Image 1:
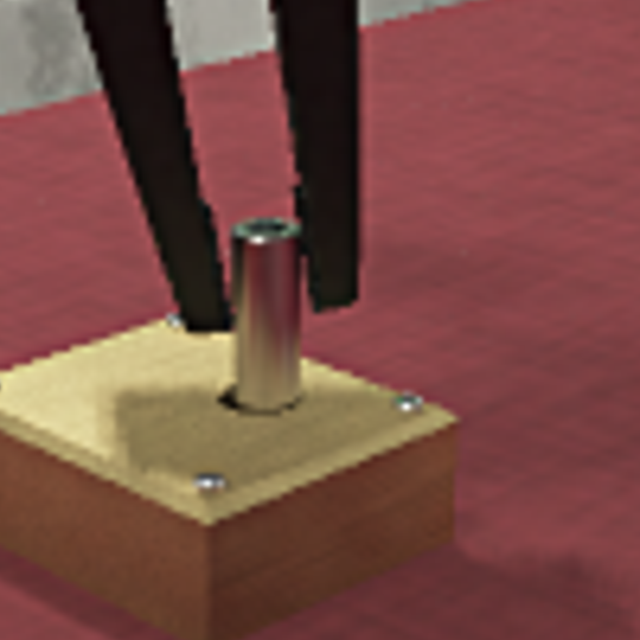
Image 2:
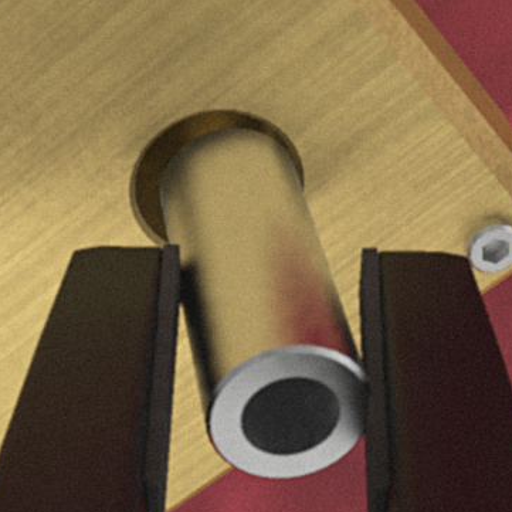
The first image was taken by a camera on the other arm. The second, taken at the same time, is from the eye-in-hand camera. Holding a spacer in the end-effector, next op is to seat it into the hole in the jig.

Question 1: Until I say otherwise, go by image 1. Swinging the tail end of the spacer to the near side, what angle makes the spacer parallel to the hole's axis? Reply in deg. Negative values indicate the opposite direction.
0

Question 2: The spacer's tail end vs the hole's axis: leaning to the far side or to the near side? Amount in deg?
0°
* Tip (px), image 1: (266, 396)
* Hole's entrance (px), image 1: (260, 397)
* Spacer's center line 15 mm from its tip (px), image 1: (266, 305)
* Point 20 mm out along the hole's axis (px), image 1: (260, 275)
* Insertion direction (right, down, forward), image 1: [0.01, 0.90, 0.43]
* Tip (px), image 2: (229, 189)
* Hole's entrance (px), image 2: (217, 188)
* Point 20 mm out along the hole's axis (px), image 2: (257, 345)
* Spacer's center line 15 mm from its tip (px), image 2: (259, 302)
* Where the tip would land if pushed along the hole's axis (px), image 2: (228, 188)
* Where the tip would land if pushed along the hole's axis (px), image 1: (266, 397)

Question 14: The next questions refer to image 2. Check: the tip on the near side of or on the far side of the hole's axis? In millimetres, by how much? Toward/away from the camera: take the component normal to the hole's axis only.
0.3 mm to the far side
